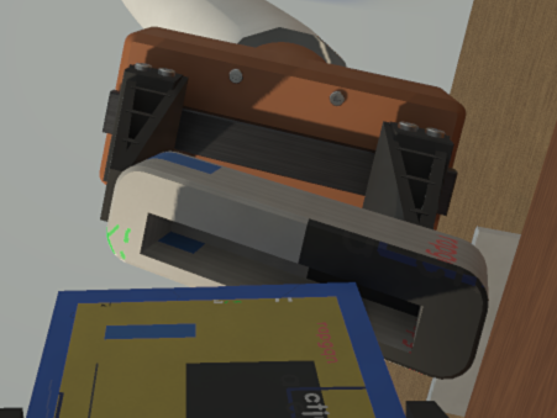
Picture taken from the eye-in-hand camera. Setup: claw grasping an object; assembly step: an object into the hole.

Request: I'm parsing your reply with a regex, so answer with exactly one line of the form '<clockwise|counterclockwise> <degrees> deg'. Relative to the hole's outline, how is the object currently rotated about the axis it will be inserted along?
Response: counterclockwise 13 deg
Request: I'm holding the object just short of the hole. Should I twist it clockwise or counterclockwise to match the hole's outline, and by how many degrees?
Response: Clockwise, 13 degrees.
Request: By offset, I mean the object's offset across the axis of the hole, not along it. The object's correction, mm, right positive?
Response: 9.8 mm
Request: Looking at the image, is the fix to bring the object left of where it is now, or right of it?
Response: The fix is to bring it right.
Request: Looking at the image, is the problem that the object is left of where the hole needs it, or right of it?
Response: It's left of it.
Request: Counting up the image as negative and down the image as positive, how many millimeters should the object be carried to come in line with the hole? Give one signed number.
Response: -2.4 mm
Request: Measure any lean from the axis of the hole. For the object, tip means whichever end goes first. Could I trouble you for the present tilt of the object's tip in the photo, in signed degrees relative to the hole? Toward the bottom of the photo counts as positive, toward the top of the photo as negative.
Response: -14°
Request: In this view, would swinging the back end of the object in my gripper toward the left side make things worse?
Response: No
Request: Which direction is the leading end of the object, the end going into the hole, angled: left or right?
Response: left
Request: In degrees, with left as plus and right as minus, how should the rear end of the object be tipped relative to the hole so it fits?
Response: +20°
